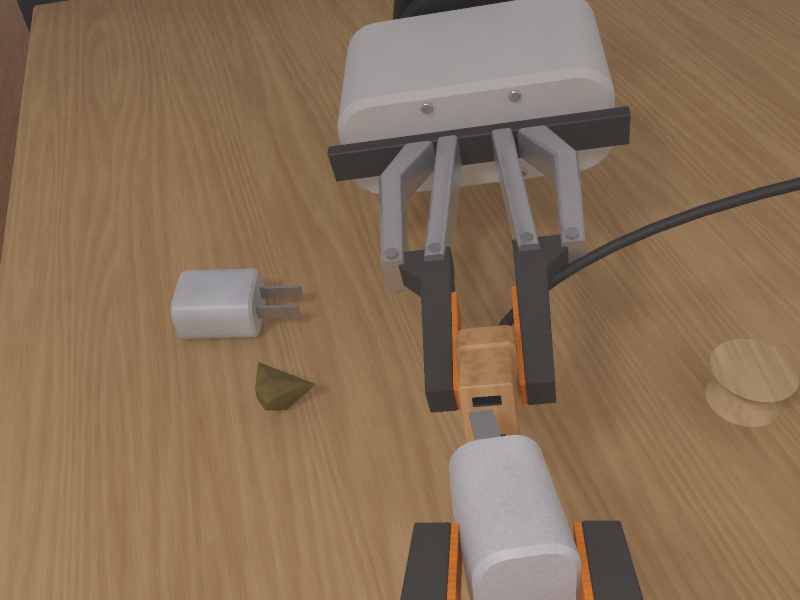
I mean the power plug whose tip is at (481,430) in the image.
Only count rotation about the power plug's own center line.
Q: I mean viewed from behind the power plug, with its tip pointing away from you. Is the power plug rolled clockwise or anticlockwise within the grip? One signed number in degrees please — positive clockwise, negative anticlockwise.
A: 1
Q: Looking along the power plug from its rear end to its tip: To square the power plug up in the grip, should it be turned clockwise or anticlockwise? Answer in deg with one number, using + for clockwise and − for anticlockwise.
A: -1
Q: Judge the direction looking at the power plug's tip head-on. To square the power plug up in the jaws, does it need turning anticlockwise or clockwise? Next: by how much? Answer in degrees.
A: 1 degree clockwise
